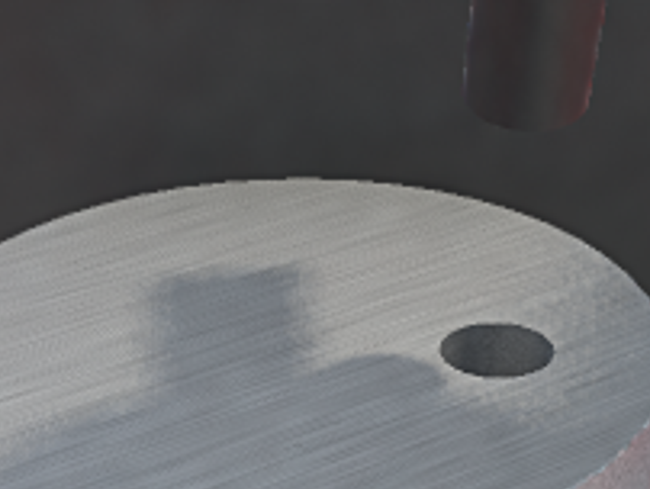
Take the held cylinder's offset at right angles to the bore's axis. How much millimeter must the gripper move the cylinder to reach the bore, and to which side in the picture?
1.5 mm to the left
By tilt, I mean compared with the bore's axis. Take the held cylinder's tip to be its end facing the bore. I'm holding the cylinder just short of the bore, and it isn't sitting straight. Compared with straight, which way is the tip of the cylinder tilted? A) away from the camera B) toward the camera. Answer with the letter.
A
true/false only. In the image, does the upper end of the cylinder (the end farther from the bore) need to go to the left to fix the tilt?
true
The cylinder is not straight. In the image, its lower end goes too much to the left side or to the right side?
left
